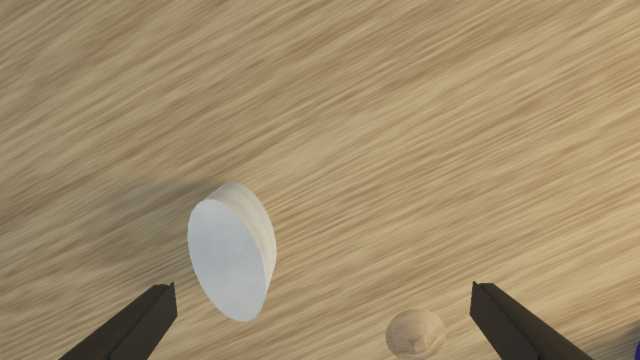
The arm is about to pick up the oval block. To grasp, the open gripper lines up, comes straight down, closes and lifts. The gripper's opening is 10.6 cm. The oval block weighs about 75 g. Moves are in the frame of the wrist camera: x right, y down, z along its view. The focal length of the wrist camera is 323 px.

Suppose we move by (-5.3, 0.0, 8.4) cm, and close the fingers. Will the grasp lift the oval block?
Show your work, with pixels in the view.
Open fingertips: (152, 249) and (322, 248)
Their height above the table: 1.0 cm
Way in: clear.
The fingers overlap it by 3.1 cm from their tips.
Width at the pads: 3.7 cm
Once gripped, the pads press on it head-on.
Weight: about 75 g
Center of mass: (237, 246), 0.6 cm horizontally from the middle of where it's gripped
The pads can hold that.
Answer: Yes.
